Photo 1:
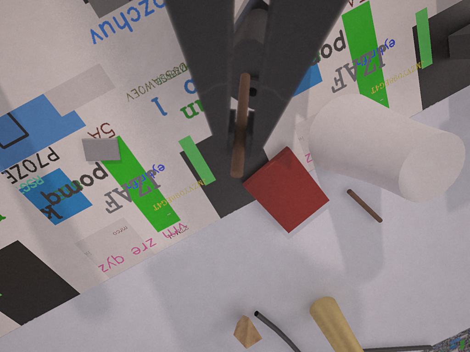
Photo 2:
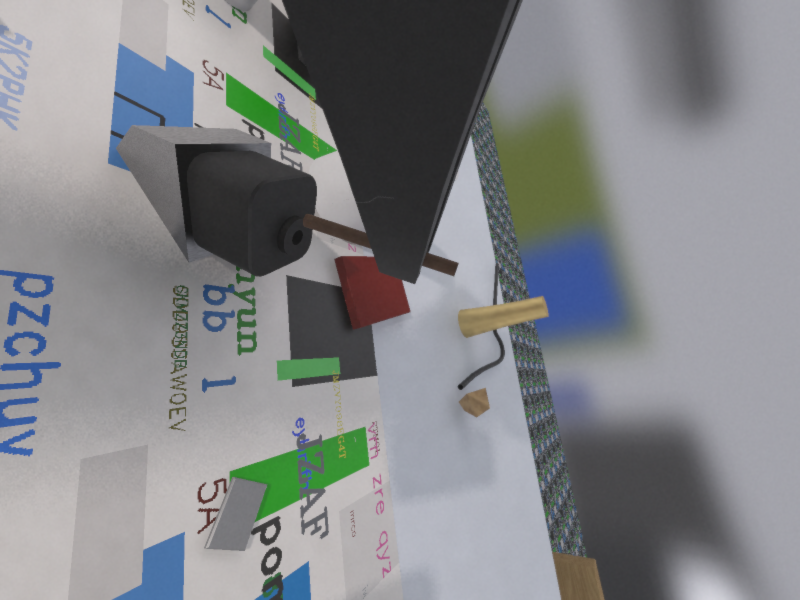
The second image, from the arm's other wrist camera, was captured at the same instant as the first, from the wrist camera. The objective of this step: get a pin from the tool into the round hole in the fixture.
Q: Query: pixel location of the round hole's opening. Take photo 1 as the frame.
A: (252, 92)

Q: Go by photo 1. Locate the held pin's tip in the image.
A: (245, 76)

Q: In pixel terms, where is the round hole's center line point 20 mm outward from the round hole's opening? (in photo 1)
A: (245, 118)

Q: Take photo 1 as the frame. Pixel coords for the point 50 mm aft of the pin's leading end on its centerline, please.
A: (237, 166)

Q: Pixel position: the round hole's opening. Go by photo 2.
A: (297, 237)

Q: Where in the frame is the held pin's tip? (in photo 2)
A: (306, 220)

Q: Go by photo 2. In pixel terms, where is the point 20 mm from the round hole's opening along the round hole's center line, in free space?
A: (338, 257)

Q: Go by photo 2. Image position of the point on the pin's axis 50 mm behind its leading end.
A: (445, 266)

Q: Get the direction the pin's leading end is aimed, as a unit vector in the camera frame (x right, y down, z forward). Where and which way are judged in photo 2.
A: [-0.93, -0.33, 0.15]

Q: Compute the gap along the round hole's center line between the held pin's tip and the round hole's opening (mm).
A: 12.0 mm

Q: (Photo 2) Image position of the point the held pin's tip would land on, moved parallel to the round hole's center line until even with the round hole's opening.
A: (278, 207)

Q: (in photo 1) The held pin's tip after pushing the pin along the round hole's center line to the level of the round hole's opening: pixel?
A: (249, 61)

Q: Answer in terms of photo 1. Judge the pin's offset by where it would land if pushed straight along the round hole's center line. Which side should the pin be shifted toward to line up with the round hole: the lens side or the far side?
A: the far side

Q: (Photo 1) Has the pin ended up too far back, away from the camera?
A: No

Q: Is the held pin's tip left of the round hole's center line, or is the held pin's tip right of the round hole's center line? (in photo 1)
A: left

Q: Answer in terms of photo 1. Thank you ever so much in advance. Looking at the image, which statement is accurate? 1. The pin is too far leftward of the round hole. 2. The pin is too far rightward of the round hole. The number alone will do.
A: 1

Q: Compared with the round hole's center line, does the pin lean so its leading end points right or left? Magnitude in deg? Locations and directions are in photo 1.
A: left, 7°

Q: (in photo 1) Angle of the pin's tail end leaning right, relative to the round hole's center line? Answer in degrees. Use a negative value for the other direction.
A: 7

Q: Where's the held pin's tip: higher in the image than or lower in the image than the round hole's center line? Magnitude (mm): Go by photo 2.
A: higher, 7.2 mm
